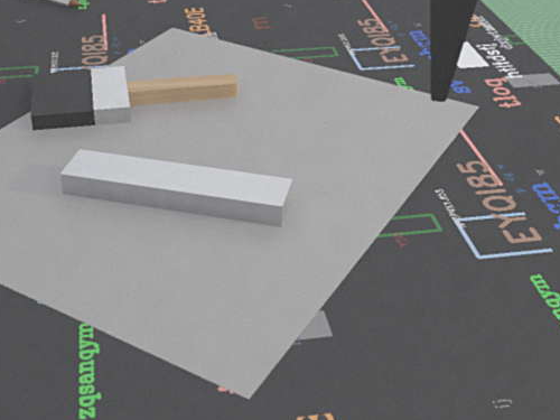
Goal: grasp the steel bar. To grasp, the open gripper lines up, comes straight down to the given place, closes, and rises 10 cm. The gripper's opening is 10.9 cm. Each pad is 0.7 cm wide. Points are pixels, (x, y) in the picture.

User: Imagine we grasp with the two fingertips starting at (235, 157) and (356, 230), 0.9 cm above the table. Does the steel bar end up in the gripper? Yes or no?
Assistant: No
